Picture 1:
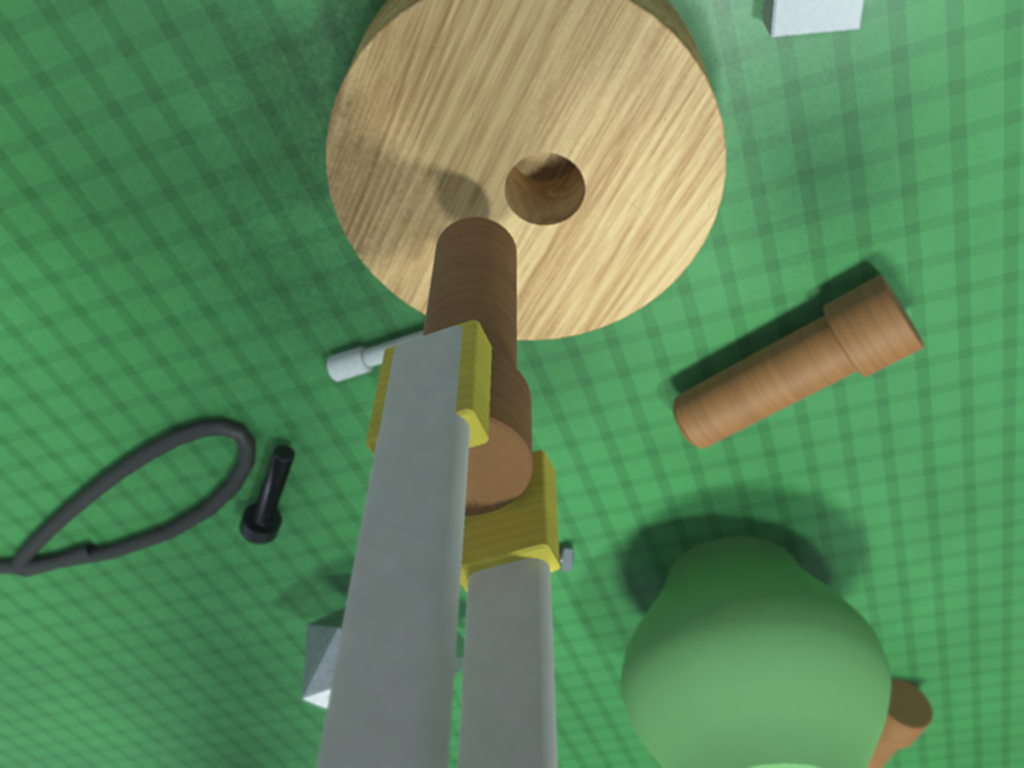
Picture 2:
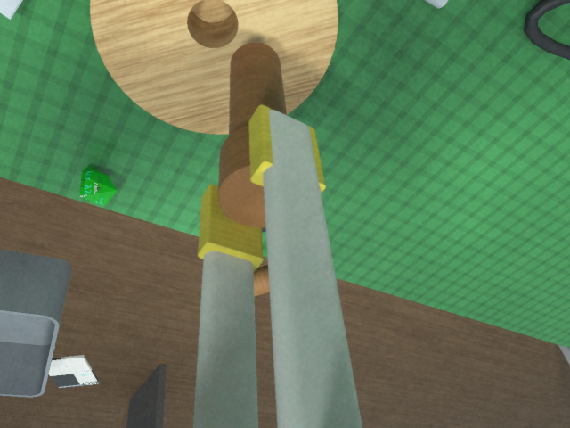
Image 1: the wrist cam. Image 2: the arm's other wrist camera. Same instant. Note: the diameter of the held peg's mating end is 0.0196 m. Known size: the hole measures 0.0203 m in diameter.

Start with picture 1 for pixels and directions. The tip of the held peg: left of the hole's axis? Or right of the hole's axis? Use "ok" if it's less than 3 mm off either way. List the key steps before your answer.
Tip at (476, 249), hole at (544, 190)
Gap along the axis ≈ 17.4 mm
Pushed straight in, it lands at (480, 213)
Its miss has a component of 62.4 px left
Scale that way ≈ 3.95 px/mm
Offset = 62.4 / 3.95 = 15.8 mm
Final answer: left

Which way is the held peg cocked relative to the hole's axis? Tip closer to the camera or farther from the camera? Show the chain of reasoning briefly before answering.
Tip at (476, 249)
20 mm back along its center line: (473, 294)
If it were straight, that would be at (470, 297)
The difference has a component of 3.1 px closer to the camera
At about 3.67 px/mm, that's 3.1 / 3.67 = 0.8 mm
Its back end leans asin(0.8 / 20) = 2° that way, so its tip points farther from the camera
Final answer: farther

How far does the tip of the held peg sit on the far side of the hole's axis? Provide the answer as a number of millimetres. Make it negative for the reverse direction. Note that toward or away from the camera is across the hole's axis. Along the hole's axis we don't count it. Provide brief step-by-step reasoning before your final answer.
Picture 1: tip at (476, 249), hole at (544, 190)
Picture 2: tip at (255, 63), hole at (212, 24)
Let g be the gap along the axis, d the offset away from picture 1's camera, and s the offset to the right in picture 1
s ≈ -15.8 mm
In picture 1 it looks 14.0 mm out along the axis: 0.47 g + 0.88 d + 0.07 s = 14.0
In picture 2 it looks 14.0 mm out along the axis: 0.41 g - 0.57 d - 0.71 s = 14.0
Solving: g = 17.6 mm, d = 7.8 mm
Final answer: 7.8

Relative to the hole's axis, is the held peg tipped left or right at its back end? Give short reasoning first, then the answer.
Tip at (476, 249)
20 mm back along its center line: (473, 294)
If it were straight, that would be at (470, 297)
The difference has a component of 2.4 px right
At about 4.48 px/mm, that's 2.4 / 4.48 = 0.5 mm
Its back end leans asin(0.5 / 20) = 1° that way, so its tip points left
Final answer: right
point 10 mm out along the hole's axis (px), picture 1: (544, 210)
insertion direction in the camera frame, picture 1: [0.03, -0.65, 0.76]
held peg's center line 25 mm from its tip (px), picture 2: (257, 99)
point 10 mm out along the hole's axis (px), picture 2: (213, 35)
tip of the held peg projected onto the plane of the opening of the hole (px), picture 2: (252, 42)
